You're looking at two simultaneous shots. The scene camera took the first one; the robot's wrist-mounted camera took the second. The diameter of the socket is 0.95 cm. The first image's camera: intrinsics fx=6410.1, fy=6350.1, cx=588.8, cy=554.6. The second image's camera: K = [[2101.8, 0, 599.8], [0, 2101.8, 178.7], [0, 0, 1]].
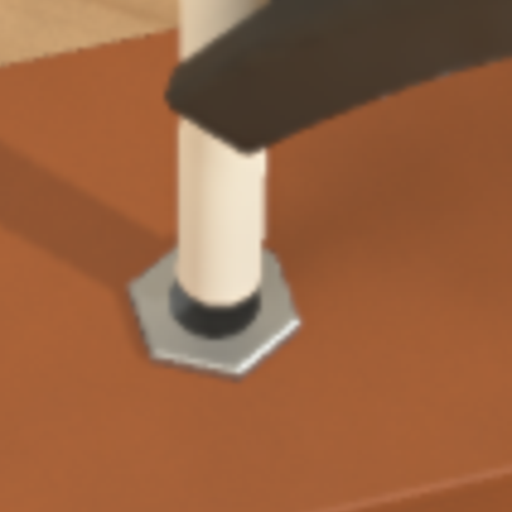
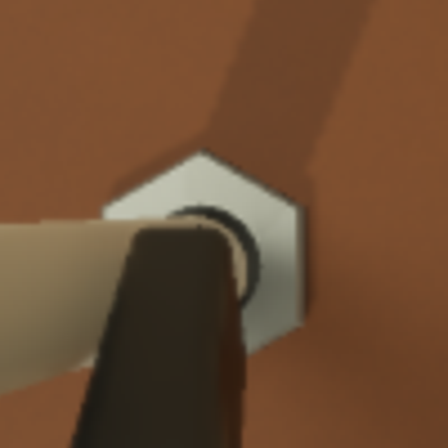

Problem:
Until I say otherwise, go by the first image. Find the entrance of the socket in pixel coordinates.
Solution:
(214, 301)

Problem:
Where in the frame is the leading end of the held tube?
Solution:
(219, 270)

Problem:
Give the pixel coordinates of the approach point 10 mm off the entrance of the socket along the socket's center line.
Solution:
(216, 245)

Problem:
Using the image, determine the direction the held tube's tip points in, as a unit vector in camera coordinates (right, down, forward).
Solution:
[-0.06, 0.54, 0.84]

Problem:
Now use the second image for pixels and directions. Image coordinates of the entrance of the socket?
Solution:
(200, 265)

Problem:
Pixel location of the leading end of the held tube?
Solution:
(190, 272)

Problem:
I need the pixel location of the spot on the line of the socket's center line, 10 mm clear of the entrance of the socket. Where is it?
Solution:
(174, 270)

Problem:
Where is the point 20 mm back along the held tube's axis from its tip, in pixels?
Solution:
(132, 283)

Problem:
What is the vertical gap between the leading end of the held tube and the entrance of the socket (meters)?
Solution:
0.005

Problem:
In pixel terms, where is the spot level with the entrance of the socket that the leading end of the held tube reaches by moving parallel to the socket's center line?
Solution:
(204, 269)

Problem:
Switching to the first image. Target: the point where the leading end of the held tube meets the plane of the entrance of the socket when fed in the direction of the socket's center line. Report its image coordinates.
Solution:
(218, 299)

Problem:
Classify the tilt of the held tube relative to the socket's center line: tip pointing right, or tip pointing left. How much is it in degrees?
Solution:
0.2 degrees right

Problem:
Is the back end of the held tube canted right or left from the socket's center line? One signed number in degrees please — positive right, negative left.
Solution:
-0.2
